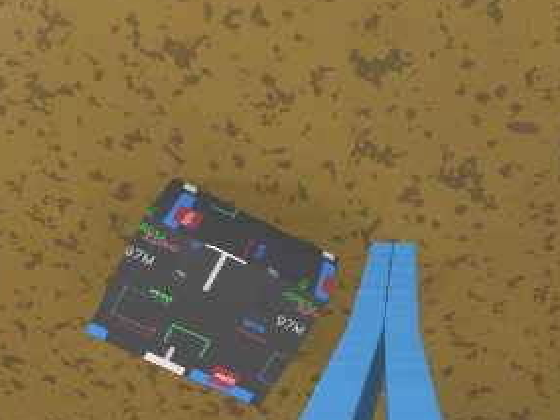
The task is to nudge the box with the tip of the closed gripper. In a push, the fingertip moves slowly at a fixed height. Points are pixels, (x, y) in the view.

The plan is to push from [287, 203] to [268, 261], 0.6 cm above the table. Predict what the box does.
It slides, and turns clockwise by about 10° (seen from above).
